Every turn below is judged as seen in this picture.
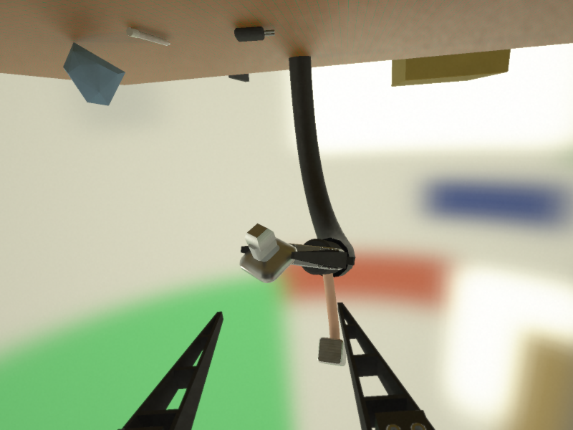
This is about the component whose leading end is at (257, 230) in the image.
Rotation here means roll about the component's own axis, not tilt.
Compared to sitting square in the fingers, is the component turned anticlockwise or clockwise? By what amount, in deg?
22 degrees clockwise
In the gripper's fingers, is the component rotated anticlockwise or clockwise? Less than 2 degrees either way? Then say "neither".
Clockwise
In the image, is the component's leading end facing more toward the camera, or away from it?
Toward
